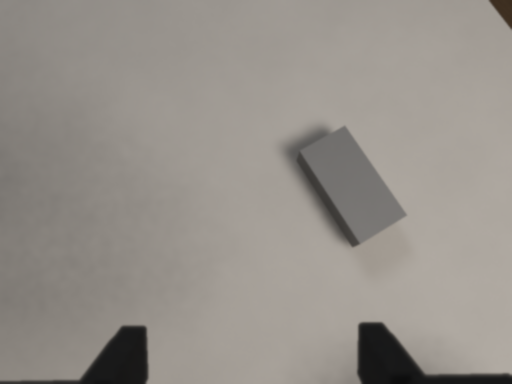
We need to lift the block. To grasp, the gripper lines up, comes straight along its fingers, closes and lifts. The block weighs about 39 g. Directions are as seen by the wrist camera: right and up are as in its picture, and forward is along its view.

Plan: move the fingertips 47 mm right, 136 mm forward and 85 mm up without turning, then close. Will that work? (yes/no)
no

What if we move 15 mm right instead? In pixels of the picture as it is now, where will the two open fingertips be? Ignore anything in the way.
[200, 352] and [409, 349]

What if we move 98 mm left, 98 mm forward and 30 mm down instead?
[14, 332] and [125, 331]

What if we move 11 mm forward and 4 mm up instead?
[158, 323] and [347, 321]

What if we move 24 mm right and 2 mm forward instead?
[234, 349] and [440, 346]
